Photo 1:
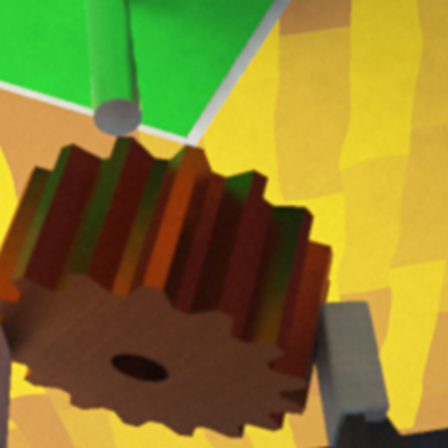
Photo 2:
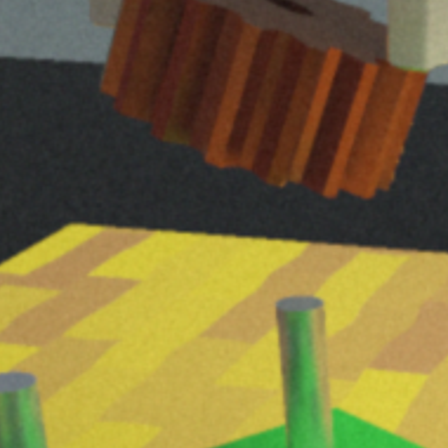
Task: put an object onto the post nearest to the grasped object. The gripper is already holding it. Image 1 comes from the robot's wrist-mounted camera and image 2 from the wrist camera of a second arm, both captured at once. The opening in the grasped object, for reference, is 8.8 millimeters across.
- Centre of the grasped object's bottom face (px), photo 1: [176, 243]
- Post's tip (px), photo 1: [117, 117]
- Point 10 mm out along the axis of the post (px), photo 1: [121, 158]
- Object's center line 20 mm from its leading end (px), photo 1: [143, 356]
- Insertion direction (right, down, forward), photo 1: [-0.12, -0.81, 0.57]
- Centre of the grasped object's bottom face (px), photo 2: [249, 132]
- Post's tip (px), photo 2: [299, 303]
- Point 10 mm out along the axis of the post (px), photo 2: [295, 247]
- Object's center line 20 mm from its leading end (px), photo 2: [284, 16]
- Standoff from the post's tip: 28.8 mm
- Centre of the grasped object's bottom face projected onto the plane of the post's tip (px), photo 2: [263, 297]
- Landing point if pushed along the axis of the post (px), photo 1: [159, 116]

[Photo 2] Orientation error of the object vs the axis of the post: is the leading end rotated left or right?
Left

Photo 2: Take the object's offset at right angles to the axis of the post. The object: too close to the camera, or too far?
Too far

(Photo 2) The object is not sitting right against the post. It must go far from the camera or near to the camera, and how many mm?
Near to the camera, by 3.9 mm.
